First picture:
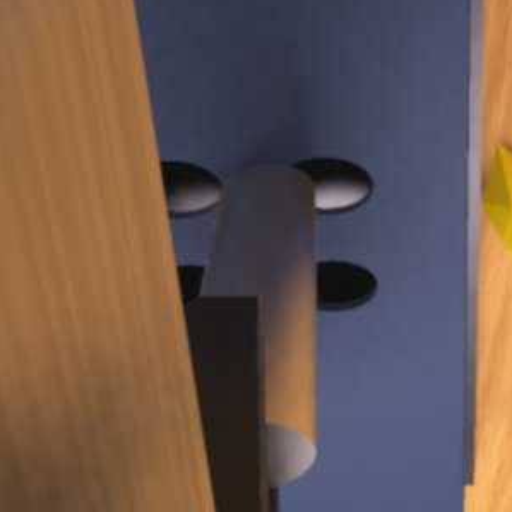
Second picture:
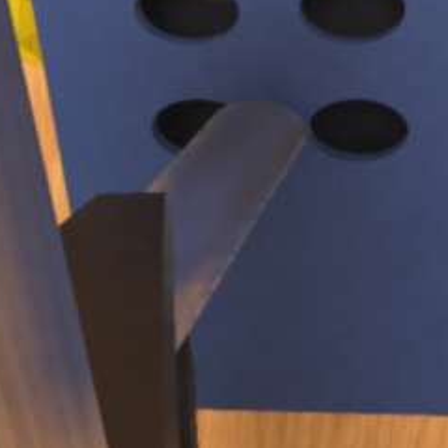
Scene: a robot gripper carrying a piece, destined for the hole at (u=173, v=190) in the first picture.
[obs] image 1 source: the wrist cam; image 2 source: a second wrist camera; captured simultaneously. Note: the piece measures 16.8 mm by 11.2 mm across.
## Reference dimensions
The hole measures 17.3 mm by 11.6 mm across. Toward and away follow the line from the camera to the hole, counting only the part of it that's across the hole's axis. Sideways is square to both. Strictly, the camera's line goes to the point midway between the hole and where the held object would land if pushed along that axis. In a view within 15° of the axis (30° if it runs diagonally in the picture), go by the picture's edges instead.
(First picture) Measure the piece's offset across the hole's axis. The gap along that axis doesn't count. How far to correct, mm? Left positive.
15.3 mm
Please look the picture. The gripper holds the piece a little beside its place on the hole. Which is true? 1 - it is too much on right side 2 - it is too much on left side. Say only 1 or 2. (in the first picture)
1
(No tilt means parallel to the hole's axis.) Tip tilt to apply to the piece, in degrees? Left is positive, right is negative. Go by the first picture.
-5.2°
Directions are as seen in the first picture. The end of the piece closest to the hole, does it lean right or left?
It leans left.
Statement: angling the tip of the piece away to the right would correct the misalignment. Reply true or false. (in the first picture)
true
